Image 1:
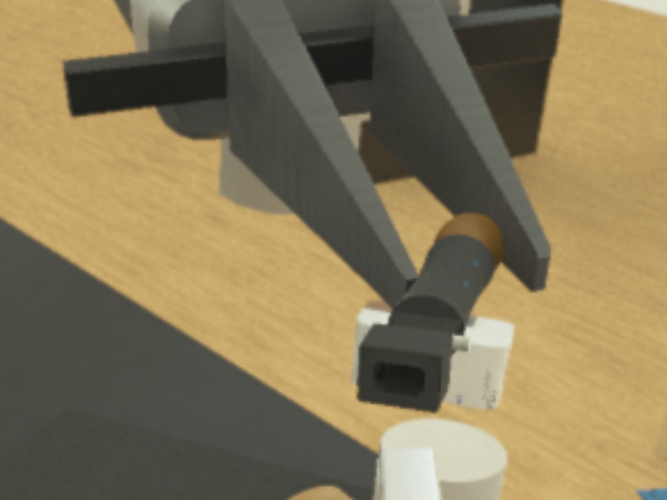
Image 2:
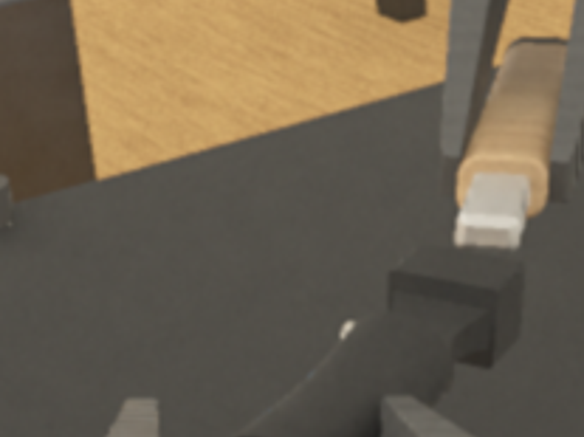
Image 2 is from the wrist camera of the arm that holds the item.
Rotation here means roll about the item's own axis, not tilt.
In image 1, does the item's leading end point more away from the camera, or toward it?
Toward
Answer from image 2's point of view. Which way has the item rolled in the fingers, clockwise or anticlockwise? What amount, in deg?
Anticlockwise, 4°
